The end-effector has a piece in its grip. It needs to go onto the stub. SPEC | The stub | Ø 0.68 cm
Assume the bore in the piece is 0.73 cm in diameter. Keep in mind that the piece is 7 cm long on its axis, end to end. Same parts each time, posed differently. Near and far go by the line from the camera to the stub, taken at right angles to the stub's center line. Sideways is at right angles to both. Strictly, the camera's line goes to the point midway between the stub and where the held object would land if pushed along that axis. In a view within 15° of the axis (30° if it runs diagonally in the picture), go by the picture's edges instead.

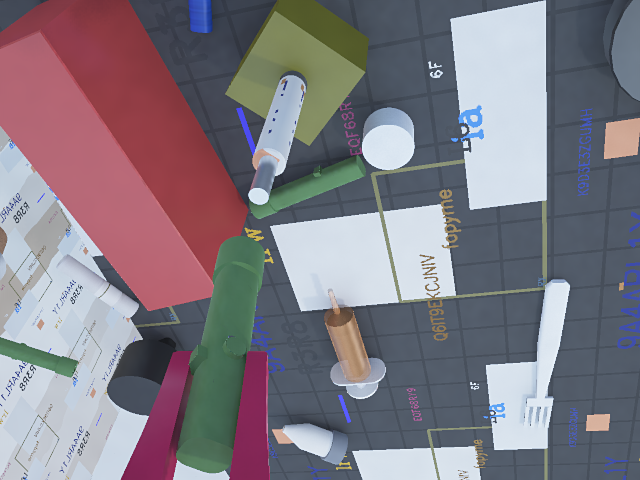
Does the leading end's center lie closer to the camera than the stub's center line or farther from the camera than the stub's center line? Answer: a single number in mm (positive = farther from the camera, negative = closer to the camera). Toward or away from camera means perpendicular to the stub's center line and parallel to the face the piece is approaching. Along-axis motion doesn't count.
+1.3
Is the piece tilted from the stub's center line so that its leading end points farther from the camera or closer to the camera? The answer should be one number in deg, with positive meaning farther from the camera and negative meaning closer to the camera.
+6.4
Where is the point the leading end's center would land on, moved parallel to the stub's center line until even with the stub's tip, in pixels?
(258, 199)

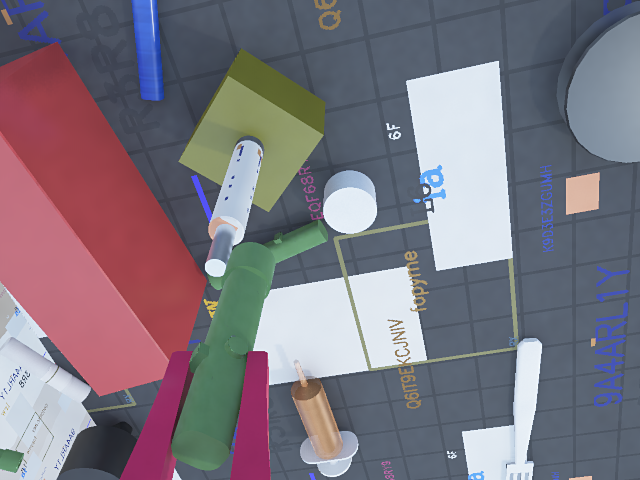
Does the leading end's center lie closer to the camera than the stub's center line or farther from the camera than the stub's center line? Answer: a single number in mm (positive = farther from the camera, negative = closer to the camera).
-7.2
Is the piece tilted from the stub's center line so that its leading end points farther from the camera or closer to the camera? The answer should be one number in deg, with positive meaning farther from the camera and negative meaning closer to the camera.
+1.3
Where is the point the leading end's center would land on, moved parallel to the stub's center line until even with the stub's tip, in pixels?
(253, 257)

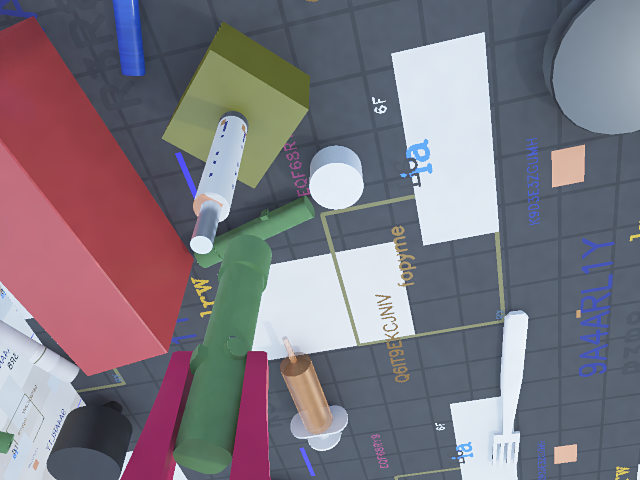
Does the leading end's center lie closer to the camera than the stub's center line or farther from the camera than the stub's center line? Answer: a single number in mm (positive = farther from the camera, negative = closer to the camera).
-4.3
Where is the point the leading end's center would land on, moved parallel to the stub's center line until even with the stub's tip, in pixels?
(250, 243)

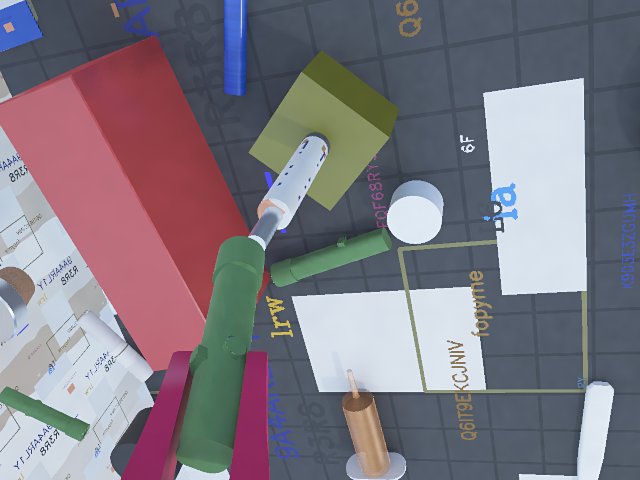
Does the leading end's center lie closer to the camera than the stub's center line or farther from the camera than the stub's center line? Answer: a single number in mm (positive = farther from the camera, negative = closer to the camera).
-2.3
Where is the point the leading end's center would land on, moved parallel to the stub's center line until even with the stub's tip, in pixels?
(253, 236)

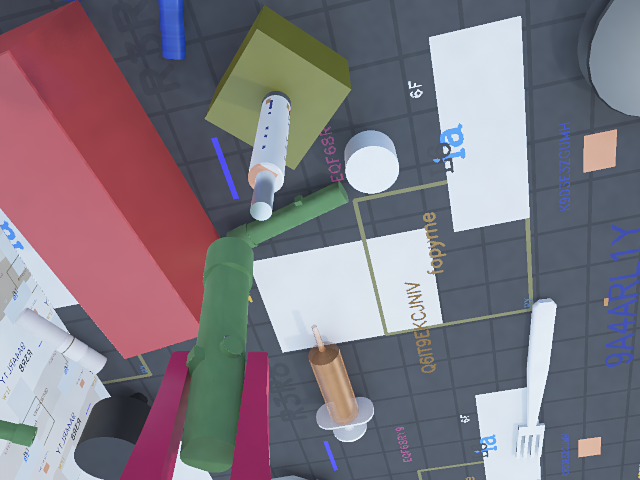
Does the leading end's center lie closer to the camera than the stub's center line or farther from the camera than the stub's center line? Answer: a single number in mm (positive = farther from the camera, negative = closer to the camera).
+9.5
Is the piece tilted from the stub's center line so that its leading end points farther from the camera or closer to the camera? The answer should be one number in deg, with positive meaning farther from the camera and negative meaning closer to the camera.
+0.8
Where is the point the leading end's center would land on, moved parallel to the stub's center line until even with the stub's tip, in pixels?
(235, 232)

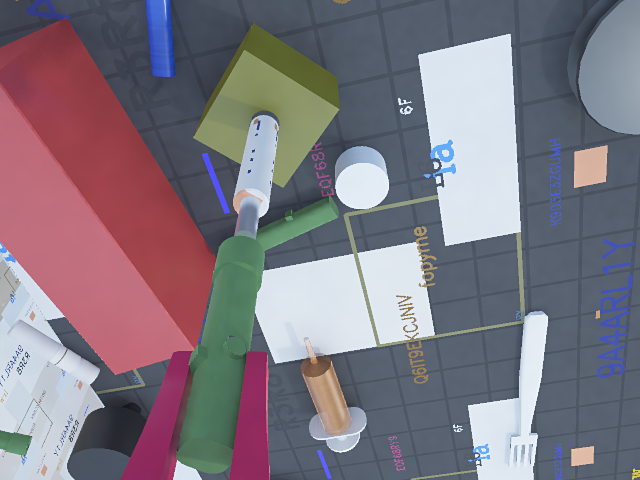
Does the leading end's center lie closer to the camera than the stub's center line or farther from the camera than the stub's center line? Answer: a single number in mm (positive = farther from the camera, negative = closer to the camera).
+0.1
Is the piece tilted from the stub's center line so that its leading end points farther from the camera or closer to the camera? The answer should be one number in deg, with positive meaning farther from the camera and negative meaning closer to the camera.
-0.1
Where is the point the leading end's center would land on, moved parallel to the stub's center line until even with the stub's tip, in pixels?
(244, 239)

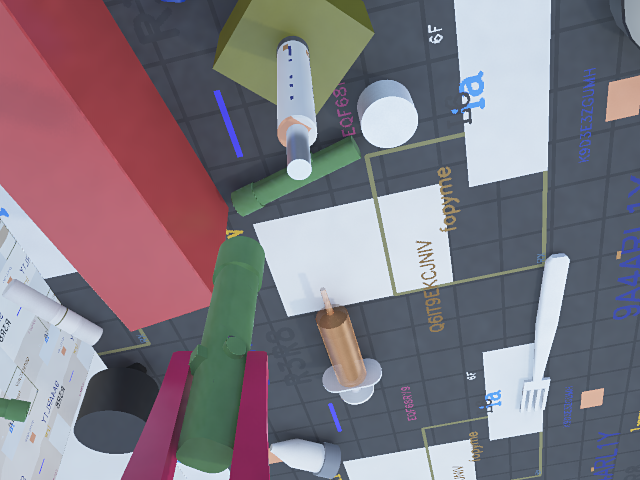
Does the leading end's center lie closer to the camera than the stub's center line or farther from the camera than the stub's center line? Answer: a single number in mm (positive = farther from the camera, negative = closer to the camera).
+28.2
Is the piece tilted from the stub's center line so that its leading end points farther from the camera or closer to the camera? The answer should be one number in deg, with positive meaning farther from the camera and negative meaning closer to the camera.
+3.6
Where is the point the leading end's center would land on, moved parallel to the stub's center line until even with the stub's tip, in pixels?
(242, 247)

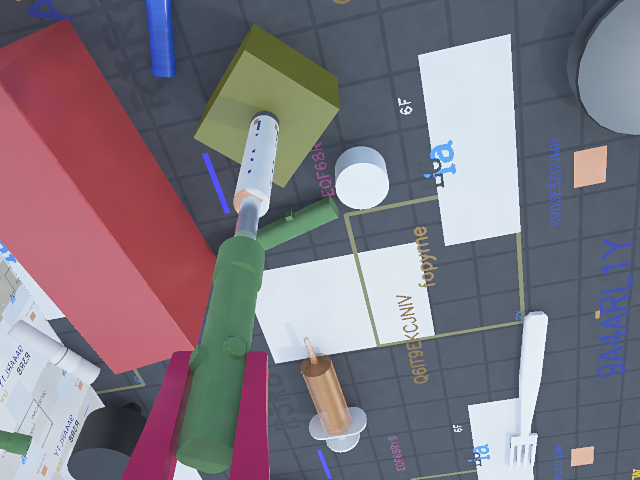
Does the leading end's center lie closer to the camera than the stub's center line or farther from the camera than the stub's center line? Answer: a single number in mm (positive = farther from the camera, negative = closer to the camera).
0.0
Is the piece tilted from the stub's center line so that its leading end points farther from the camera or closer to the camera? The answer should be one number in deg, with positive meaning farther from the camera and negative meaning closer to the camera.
0.0
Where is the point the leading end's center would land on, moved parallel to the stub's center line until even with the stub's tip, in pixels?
(244, 238)
